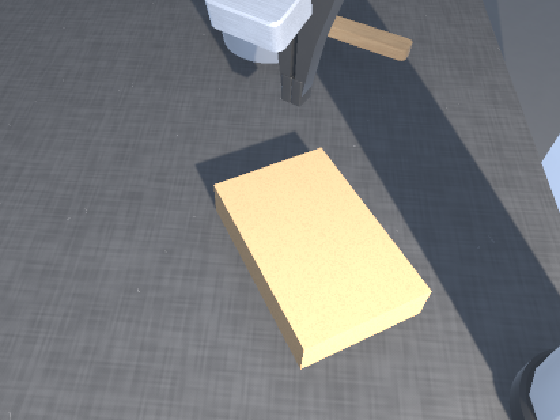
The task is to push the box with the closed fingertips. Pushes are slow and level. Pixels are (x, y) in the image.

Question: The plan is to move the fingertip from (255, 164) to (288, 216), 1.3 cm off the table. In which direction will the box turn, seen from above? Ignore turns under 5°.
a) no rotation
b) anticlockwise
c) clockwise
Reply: a
